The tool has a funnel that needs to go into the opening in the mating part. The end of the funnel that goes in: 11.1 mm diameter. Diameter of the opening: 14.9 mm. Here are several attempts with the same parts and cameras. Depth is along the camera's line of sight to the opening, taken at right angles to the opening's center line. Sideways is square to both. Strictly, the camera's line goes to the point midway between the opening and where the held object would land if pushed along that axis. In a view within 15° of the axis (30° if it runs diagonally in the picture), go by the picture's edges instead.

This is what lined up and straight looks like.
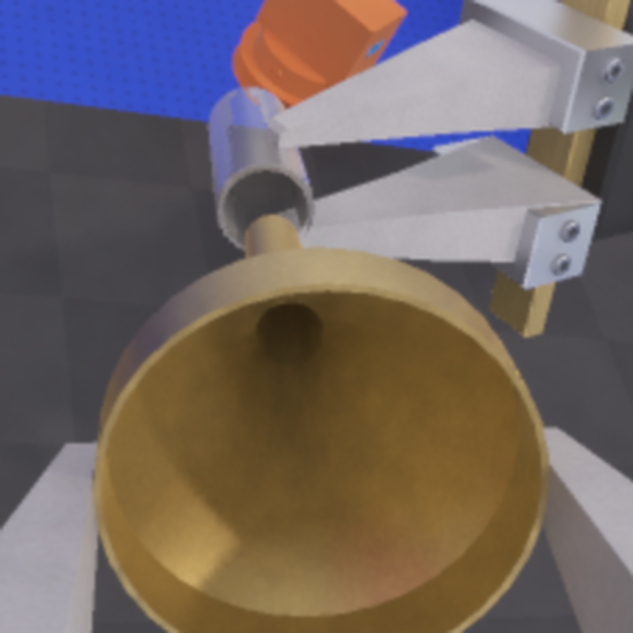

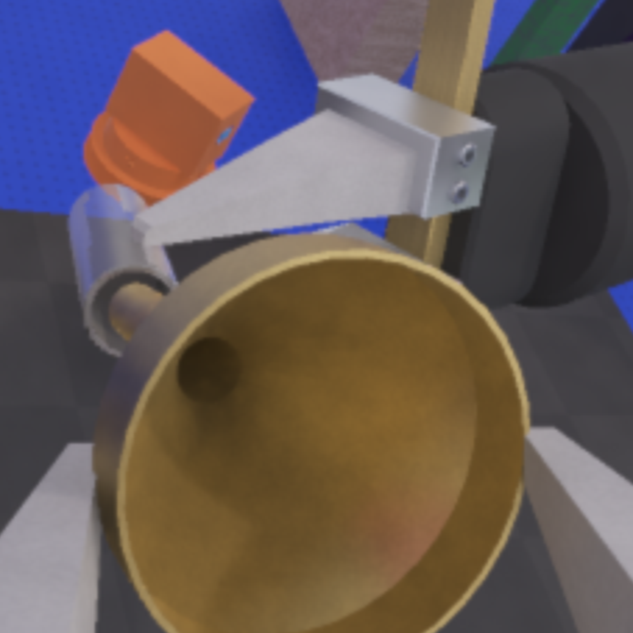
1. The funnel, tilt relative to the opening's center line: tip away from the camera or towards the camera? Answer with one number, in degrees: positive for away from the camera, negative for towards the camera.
+3.2
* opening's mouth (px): (133, 312)
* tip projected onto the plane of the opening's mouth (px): (130, 294)
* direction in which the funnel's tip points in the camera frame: [-0.32, -0.16, 0.93]

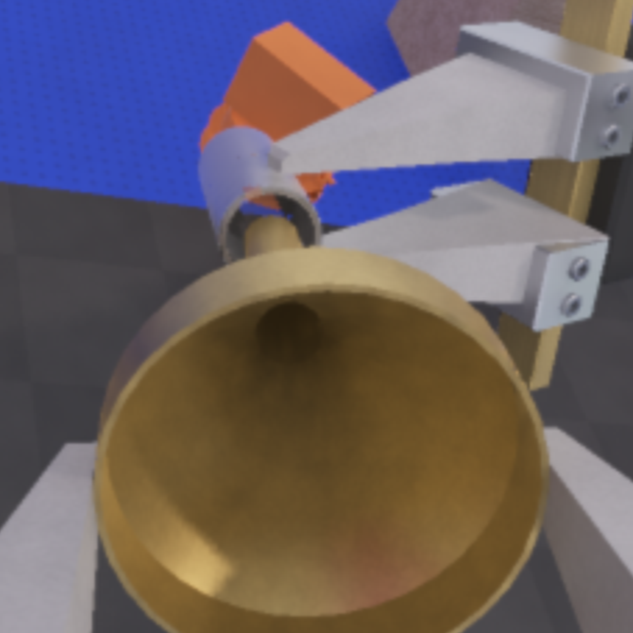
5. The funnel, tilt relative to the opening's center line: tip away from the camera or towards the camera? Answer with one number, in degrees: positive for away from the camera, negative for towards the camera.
-4.1
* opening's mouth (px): (270, 237)
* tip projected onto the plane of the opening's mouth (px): (270, 239)
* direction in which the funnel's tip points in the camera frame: [0.00, -0.34, 0.94]

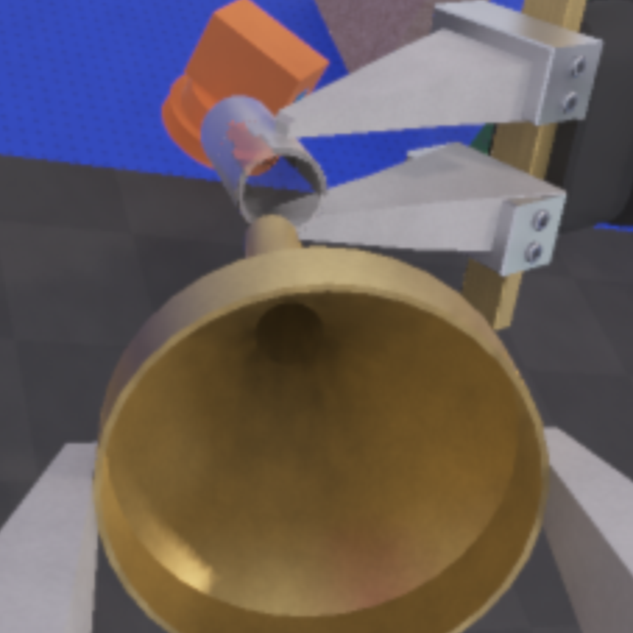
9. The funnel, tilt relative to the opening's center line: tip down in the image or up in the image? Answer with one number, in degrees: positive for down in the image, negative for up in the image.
-4.3
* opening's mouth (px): (282, 193)
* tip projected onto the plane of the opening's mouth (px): (243, 195)
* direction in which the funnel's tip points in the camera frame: [0.00, -0.34, 0.94]
